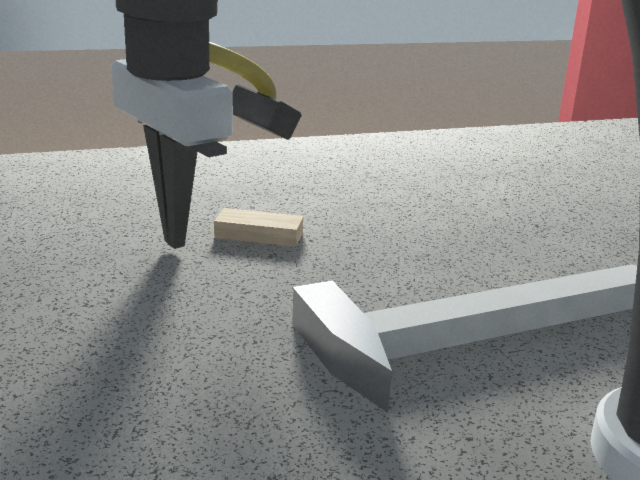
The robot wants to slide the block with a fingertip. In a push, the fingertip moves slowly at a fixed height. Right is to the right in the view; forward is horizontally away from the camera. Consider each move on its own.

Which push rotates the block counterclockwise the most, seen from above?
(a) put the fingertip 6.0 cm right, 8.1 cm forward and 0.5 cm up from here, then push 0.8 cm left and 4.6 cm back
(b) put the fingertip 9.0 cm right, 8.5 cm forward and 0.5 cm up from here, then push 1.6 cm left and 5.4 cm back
(a)
